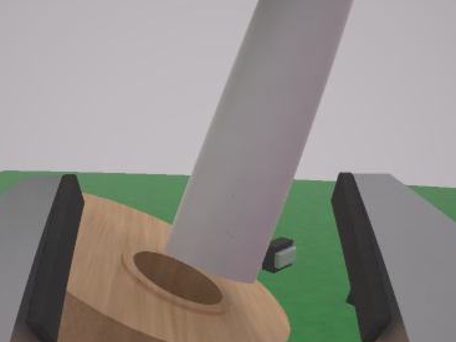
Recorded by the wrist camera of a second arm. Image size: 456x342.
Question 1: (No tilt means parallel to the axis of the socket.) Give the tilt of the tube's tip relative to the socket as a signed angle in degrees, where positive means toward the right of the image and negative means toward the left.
+6.5°
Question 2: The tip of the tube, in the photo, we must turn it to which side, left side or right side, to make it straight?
left
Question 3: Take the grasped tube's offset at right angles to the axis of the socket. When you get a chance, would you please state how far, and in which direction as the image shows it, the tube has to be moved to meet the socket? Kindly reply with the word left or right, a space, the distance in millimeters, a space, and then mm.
left 5.6 mm
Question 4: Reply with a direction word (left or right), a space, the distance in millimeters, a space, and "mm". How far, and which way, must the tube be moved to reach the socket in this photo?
left 5.6 mm
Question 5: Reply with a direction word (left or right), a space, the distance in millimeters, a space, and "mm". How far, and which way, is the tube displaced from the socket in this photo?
right 5.6 mm
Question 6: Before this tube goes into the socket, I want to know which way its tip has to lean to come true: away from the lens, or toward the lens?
Away from the lens
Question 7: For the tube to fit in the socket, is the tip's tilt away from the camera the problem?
No
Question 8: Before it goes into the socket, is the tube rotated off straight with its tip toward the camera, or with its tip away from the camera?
It's rotated with its tip toward the camera.
